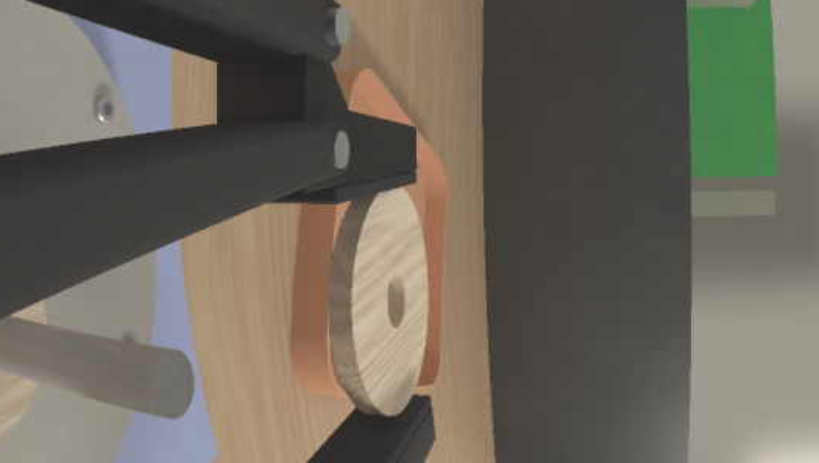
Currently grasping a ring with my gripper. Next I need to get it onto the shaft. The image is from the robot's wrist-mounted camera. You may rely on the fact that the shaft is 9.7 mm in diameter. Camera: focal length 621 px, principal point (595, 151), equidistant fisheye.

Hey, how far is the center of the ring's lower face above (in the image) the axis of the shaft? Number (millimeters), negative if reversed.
16.7
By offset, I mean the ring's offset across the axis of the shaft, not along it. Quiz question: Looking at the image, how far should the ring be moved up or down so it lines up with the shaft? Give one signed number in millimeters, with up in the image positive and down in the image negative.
-16.7 mm
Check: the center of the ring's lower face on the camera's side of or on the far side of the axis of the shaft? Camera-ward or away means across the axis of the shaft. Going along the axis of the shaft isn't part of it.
Far side
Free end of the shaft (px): (174, 384)
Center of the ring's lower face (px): (375, 299)
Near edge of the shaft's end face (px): (152, 384)
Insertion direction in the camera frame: [-1.00, 0.01, 0.01]
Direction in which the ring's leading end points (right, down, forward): [-1.00, 0.01, 0.01]
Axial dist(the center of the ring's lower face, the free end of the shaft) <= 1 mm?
No
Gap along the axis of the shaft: 15.2 mm
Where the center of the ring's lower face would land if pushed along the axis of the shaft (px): (304, 295)
